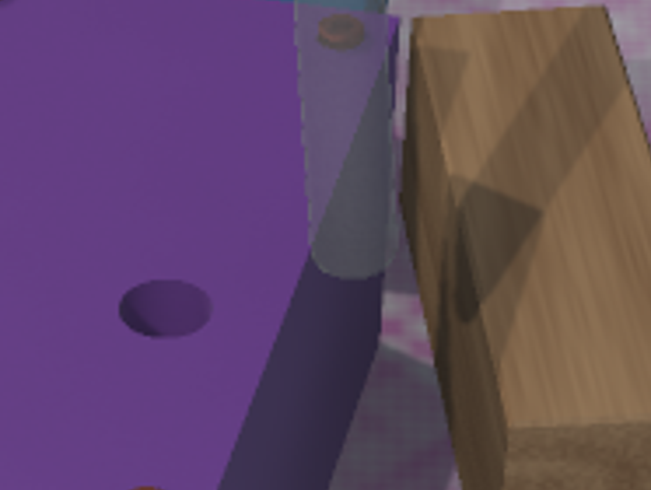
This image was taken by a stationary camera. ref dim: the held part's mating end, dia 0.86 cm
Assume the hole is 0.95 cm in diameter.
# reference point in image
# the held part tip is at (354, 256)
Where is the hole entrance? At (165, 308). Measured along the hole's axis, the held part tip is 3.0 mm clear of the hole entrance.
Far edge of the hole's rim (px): (167, 279)
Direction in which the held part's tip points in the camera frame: [0.18, 0.76, 0.62]
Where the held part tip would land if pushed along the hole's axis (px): (353, 279)
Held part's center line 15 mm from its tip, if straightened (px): (360, 136)

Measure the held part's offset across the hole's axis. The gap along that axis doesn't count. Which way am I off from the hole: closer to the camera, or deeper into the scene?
Deeper into the scene.

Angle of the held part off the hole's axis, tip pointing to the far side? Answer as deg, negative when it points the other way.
-3

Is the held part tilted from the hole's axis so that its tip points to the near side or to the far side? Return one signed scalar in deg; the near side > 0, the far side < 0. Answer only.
3

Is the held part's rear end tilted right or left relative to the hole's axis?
Left
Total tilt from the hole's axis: 6°
